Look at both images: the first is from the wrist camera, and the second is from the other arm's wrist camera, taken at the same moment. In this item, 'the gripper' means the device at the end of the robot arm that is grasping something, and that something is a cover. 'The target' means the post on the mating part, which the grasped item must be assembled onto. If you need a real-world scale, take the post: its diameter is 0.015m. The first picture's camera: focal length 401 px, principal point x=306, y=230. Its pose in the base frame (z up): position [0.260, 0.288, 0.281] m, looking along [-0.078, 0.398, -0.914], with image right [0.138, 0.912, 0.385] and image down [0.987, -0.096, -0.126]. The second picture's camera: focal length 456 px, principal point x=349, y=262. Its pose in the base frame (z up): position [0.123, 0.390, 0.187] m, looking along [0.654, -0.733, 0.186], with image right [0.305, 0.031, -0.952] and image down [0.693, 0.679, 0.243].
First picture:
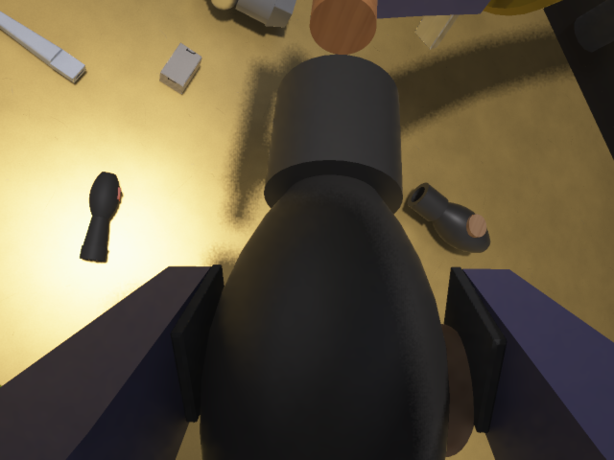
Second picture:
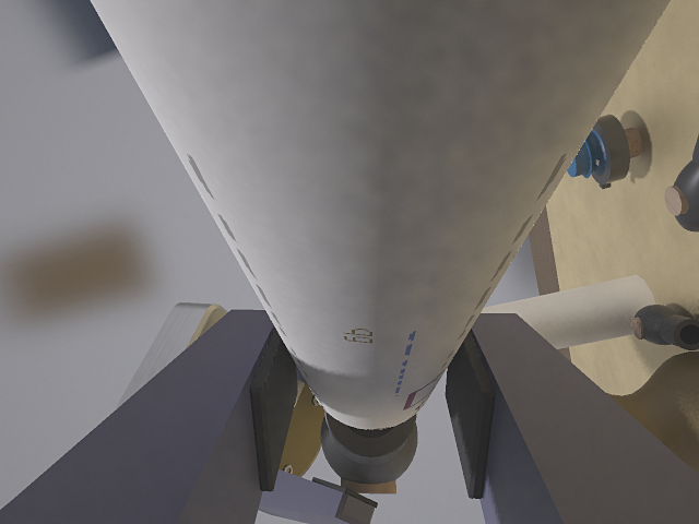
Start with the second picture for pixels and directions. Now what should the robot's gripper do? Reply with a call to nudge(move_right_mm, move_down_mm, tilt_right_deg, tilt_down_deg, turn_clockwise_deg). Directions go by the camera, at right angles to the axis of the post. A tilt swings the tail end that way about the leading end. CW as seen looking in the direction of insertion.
nudge(0.0, -0.1, 1, -1, 0)
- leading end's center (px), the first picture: x=337, y=103
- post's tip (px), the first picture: x=342, y=27
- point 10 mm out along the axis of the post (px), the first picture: x=340, y=59
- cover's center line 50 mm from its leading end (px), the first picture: x=324, y=363
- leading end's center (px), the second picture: x=370, y=407
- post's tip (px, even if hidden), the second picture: x=370, y=388
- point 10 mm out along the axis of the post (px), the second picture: x=370, y=397
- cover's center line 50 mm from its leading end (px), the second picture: x=369, y=434
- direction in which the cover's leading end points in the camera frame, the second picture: [-0.03, -0.48, -0.88]
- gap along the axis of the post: 22.3 mm
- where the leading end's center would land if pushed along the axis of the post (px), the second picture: x=370, y=389
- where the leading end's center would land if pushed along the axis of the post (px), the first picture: x=343, y=27
